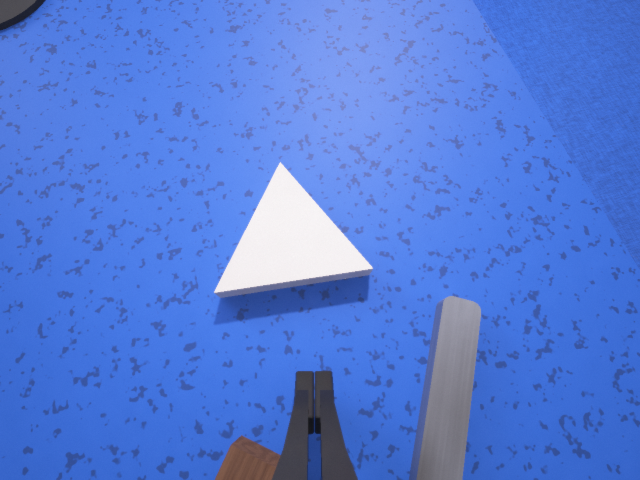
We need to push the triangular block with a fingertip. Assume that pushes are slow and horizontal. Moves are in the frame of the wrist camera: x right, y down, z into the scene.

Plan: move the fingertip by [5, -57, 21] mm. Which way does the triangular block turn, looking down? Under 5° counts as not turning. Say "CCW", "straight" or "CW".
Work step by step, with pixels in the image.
The push goes from [314, 378] to [324, 249].
In the image, it goes mostly up.
The center of mass is at [290, 242].
The push's line passes right of the center of mass.
Pushing up, right of the center of mass, turns it counterclockwise.
Answer: CCW
